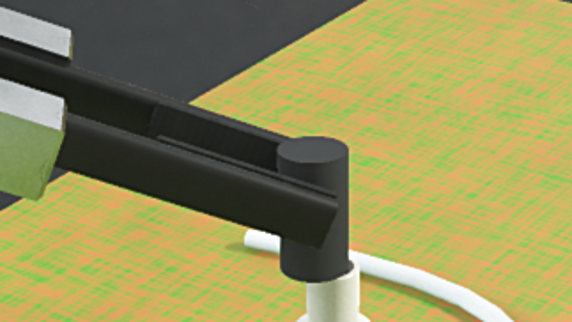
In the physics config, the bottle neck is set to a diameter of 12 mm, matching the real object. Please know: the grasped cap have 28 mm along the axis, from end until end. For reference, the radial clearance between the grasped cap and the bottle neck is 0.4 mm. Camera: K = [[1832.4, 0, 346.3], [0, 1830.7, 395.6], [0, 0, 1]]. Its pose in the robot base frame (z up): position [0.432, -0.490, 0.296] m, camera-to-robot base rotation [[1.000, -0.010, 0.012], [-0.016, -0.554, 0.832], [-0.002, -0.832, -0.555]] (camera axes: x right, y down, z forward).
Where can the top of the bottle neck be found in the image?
(332, 266)
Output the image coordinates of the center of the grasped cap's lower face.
(314, 268)
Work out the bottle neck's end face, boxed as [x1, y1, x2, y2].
[306, 253, 359, 279]
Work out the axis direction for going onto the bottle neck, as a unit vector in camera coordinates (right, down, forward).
[0.00, 0.83, 0.55]
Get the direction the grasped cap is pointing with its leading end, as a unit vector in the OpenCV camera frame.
[0.00, 0.87, 0.50]
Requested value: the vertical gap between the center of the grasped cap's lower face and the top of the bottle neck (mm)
1
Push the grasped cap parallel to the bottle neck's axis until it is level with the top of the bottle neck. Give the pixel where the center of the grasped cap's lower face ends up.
(314, 273)
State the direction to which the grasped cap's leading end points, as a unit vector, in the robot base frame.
[0.00, -0.06, -1.00]
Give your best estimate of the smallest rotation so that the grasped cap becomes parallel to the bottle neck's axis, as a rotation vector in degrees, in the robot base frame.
[4, 0, 0]
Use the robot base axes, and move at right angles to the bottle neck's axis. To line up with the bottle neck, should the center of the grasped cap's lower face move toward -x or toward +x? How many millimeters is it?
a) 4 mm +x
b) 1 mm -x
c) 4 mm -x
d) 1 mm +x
a
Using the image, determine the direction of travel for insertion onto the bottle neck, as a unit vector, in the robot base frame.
[0.00, 0.00, -1.00]
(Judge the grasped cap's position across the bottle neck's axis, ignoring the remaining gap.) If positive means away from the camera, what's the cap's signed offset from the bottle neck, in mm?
-3 mm
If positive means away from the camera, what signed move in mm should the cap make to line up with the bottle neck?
+3 mm
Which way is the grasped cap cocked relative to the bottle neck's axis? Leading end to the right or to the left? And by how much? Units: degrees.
0°
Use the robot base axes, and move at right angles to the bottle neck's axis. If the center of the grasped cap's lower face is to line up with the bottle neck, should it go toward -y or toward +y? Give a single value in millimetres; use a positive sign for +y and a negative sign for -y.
3
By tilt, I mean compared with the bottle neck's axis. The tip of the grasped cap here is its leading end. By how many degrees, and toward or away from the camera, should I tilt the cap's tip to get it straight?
4 degrees, away from the camera.
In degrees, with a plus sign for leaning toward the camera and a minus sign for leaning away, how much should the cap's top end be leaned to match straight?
+4°
